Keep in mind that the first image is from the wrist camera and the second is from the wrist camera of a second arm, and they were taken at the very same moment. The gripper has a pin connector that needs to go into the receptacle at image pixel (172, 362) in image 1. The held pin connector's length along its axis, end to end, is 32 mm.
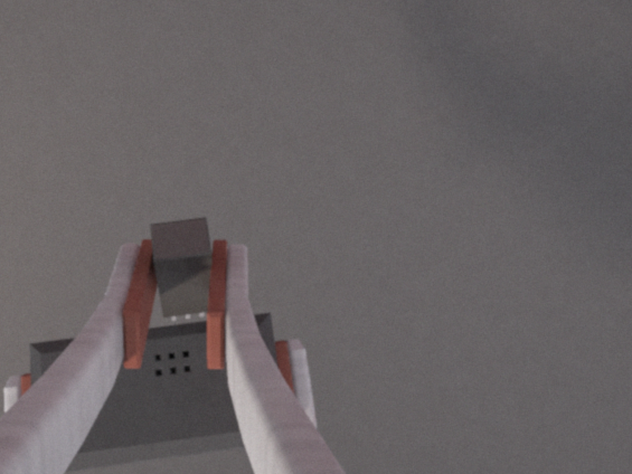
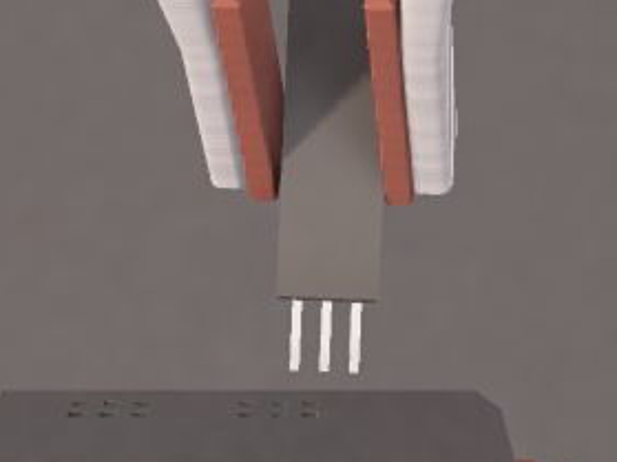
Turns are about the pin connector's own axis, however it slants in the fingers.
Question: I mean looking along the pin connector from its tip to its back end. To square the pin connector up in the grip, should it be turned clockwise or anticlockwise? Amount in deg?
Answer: anticlockwise, 9 degrees
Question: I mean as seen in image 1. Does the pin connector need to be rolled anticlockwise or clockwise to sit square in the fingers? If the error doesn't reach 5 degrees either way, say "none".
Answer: clockwise
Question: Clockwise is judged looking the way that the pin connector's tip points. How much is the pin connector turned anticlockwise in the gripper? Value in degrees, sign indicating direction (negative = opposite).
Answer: +9
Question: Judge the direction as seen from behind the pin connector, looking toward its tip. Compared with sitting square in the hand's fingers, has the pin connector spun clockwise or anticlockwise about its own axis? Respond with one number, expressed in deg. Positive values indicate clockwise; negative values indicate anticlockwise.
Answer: -9
